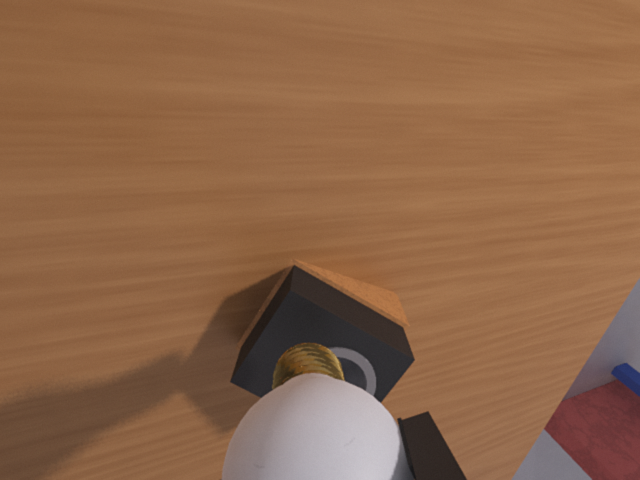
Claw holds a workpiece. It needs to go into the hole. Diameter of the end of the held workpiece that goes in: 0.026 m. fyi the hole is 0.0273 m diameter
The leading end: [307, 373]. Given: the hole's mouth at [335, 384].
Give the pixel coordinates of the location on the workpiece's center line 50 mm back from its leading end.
[316, 461]

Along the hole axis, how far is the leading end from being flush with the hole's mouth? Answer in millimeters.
20.3 mm

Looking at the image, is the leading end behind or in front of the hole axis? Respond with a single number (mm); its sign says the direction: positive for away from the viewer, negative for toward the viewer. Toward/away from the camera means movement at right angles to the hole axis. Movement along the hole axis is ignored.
-19.8

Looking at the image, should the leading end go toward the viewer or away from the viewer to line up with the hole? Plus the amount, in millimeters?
away, 19.8 mm

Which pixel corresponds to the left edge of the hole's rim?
[303, 384]

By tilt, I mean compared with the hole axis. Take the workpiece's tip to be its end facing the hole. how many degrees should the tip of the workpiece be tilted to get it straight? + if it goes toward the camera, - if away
+9°

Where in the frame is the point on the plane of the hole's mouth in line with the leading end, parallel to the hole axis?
[309, 344]

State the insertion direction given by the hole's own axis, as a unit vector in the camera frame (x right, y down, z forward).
[0.00, -0.31, 0.95]

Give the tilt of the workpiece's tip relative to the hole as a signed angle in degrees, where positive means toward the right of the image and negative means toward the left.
-4°

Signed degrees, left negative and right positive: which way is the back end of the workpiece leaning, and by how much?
+4°

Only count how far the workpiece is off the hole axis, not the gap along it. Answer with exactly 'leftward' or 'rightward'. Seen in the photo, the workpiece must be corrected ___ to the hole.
rightward

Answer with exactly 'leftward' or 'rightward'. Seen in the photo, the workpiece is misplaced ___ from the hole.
leftward
